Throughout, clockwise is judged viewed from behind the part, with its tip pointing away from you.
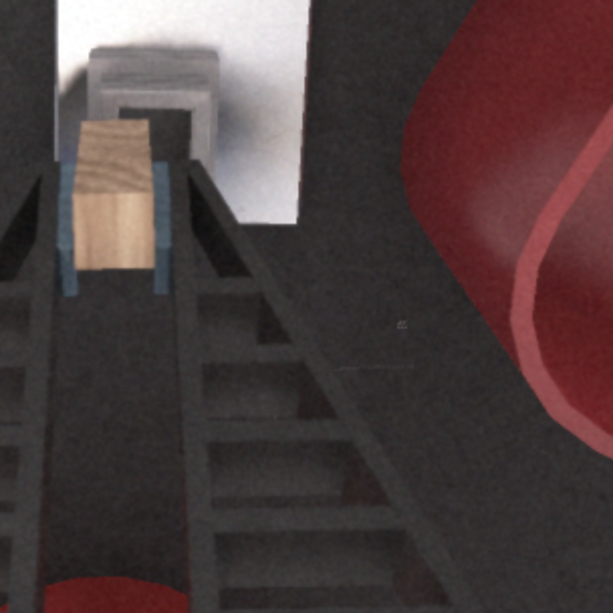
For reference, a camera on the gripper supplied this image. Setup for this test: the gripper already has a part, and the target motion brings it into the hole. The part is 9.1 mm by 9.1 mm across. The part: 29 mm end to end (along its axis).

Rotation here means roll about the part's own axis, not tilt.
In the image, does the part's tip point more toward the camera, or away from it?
Away

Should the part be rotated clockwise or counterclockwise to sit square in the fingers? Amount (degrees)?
0 degrees
